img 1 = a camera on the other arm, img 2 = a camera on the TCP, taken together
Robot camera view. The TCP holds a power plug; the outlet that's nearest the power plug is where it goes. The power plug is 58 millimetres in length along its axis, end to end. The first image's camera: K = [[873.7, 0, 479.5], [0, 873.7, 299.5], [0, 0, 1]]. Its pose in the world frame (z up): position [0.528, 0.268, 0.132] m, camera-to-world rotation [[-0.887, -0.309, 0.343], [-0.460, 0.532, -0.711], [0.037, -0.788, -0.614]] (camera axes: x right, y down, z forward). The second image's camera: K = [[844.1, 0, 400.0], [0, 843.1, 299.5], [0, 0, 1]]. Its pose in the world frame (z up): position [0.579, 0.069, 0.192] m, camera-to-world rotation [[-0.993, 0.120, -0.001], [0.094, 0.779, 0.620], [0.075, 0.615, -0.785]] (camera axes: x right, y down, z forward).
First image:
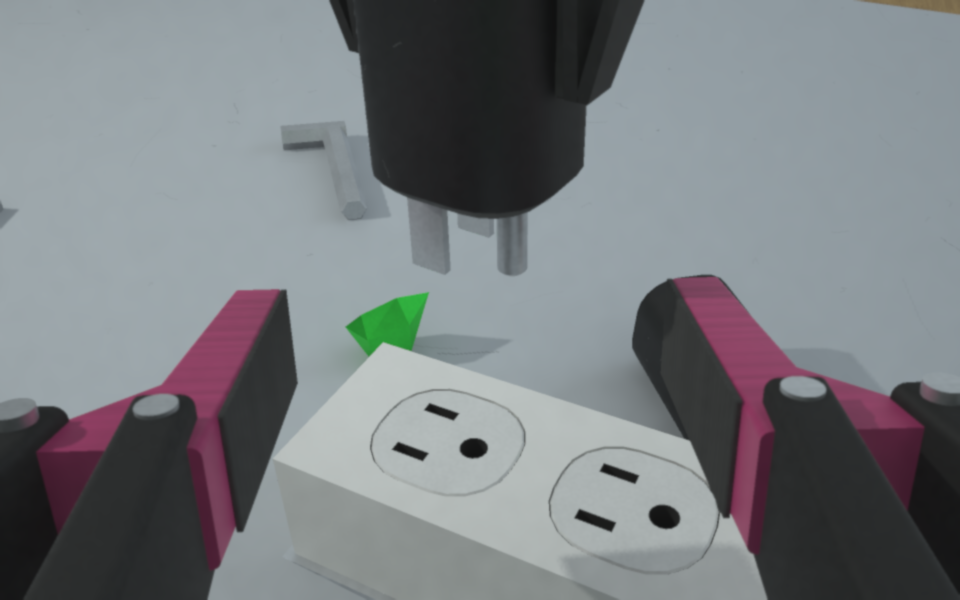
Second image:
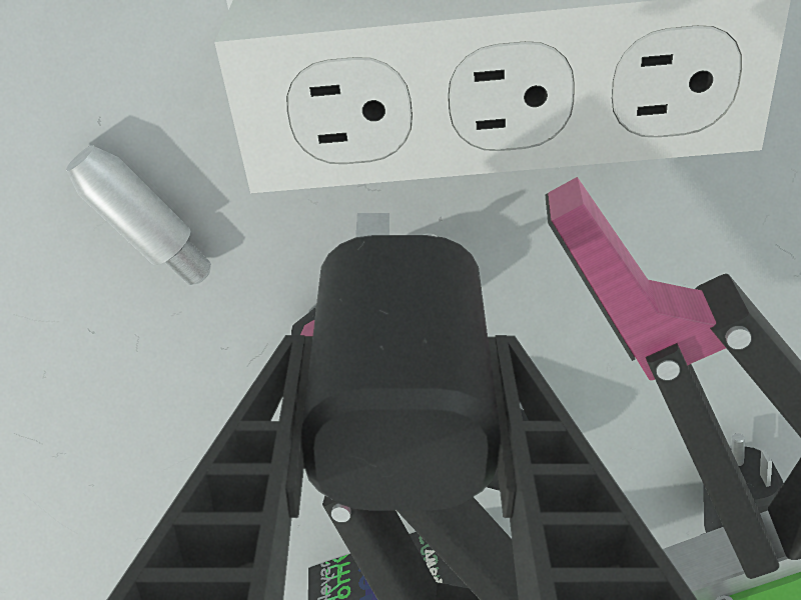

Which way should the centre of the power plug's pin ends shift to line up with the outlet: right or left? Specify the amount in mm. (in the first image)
7.4 mm left
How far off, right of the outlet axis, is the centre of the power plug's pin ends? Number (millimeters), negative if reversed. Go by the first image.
+7.4
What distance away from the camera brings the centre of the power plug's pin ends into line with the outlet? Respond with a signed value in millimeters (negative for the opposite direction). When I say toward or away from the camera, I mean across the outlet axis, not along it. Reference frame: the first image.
+10.1
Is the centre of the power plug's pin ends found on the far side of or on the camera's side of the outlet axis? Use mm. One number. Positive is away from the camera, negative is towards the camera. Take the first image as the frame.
-10.1
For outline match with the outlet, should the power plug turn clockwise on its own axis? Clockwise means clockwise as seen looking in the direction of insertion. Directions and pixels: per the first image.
no
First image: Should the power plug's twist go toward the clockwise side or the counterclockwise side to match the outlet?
counterclockwise
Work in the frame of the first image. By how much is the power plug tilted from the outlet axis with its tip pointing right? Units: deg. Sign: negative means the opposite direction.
0
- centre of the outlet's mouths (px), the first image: [448, 438]
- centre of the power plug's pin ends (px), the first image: [480, 259]
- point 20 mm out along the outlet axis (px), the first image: [443, 363]
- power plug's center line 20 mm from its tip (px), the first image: [477, 144]
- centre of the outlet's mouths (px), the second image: [349, 113]
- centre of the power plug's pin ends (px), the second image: [399, 241]
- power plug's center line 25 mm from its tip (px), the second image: [399, 321]
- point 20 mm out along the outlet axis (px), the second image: [346, 152]
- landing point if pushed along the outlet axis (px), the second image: [398, 127]
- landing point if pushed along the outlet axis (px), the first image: [487, 474]
